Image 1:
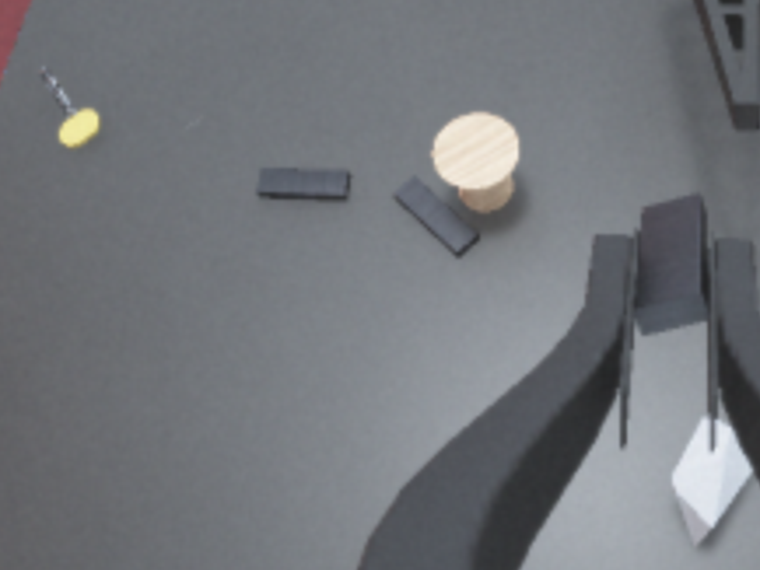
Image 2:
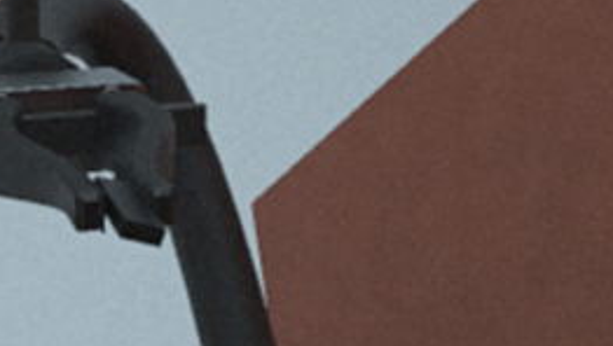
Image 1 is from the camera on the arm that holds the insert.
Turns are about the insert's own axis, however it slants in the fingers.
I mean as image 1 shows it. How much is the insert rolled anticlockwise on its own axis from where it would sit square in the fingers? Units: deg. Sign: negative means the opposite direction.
18

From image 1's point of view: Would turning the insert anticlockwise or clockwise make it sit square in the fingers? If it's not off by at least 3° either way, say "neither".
Clockwise
